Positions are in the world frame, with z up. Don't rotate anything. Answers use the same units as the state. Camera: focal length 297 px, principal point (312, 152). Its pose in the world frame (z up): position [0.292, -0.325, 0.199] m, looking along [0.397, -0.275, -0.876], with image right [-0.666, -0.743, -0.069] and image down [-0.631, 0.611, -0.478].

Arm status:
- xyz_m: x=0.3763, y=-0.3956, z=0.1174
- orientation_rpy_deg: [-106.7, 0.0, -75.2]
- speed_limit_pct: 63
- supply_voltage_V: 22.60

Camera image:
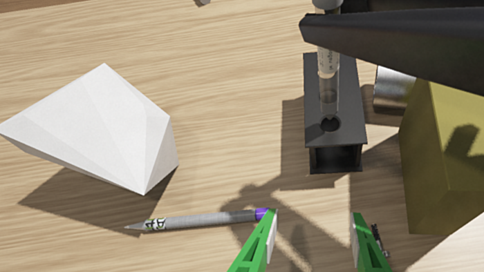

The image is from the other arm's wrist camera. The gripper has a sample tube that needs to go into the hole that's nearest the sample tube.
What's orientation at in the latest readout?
[-106.7, 0.0, -75.2]
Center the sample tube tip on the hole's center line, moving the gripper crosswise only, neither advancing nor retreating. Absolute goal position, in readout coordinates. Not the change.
x=0.3762, y=-0.3956, z=0.1174
